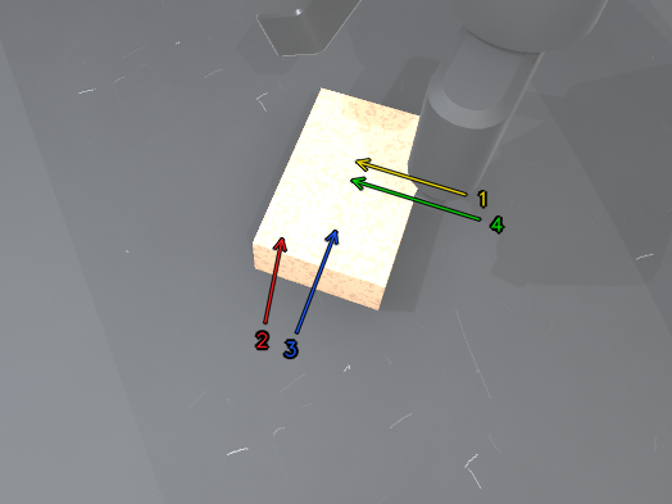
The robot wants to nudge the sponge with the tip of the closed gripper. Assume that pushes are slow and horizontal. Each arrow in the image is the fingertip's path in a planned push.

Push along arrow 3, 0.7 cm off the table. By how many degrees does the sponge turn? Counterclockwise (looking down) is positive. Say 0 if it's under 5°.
0
